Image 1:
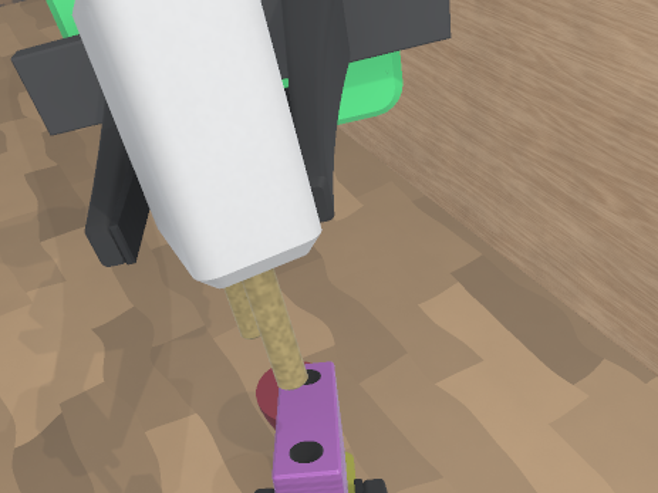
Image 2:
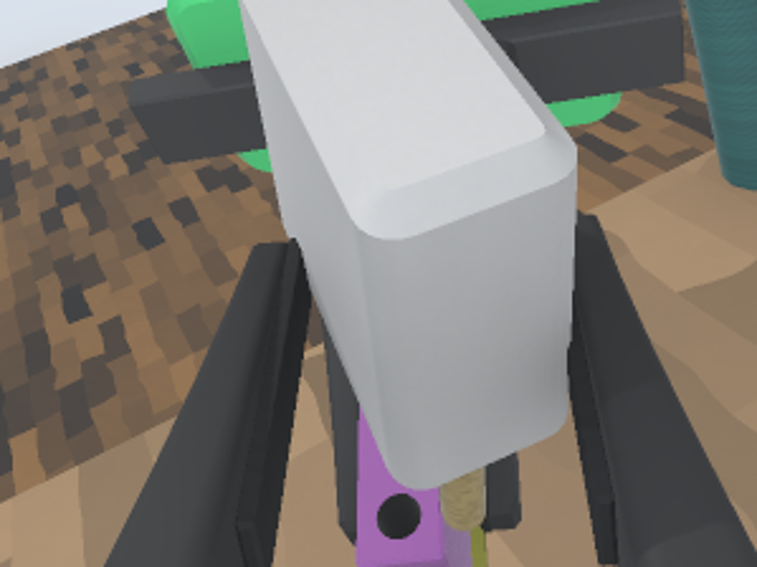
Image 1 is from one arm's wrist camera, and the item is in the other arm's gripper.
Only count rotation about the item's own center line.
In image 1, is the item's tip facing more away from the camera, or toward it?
away

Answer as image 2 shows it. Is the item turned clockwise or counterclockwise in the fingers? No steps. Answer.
counterclockwise

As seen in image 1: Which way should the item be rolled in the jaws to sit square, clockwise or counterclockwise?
clockwise

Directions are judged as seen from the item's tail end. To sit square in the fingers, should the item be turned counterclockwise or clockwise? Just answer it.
clockwise
